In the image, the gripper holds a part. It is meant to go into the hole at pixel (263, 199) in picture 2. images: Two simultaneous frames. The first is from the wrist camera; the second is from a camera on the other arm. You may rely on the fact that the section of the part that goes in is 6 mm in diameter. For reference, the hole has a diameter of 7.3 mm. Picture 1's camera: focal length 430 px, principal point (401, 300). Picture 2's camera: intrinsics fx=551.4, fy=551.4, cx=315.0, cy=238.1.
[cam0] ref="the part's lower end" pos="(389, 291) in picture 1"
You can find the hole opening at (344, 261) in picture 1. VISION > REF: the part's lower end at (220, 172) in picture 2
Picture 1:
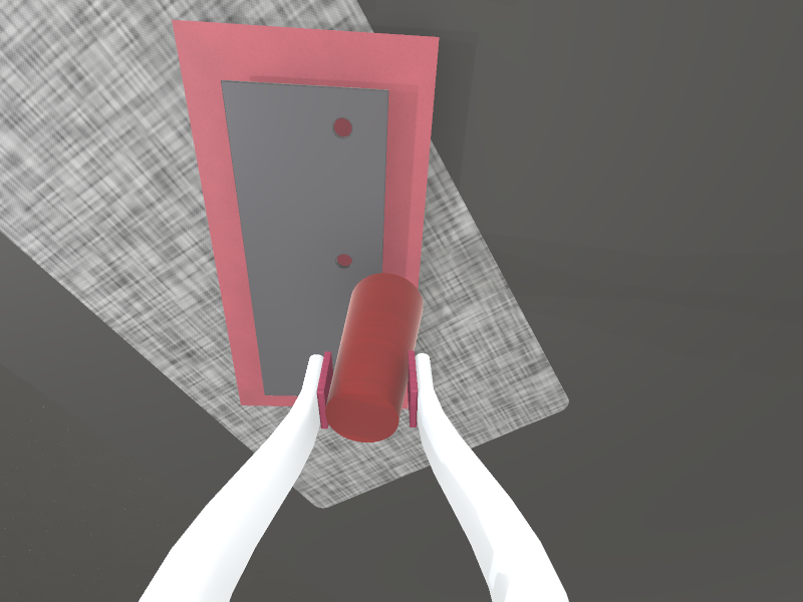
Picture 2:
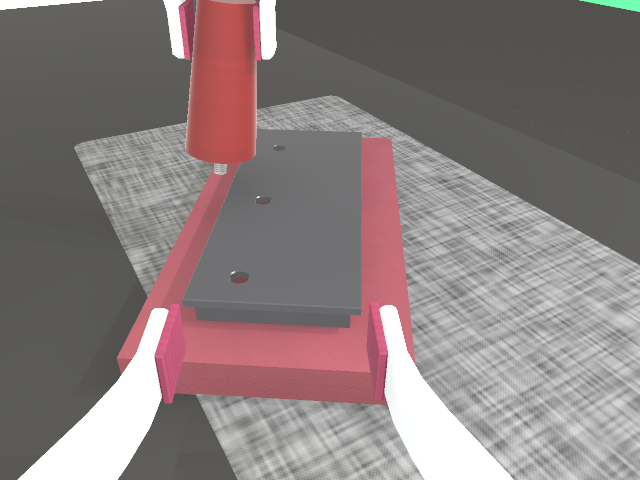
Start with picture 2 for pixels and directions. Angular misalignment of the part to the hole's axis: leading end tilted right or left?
Left
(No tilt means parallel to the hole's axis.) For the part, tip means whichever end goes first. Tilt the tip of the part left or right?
Right
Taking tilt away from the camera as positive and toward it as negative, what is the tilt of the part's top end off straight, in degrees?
+2°
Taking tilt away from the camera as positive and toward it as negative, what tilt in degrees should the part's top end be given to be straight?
-2°
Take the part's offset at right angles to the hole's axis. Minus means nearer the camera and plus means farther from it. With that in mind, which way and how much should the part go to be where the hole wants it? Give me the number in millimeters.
-14.7 mm
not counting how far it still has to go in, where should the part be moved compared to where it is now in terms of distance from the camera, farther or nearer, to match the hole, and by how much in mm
nearer, 14.7 mm
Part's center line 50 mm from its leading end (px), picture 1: (373, 364)
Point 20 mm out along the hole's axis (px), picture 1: (340, 282)
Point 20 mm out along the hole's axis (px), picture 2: (260, 159)
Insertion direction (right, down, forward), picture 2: [0.00, 0.83, 0.55]
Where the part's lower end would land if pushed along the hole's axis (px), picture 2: (221, 187)
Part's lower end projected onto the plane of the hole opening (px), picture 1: (389, 283)
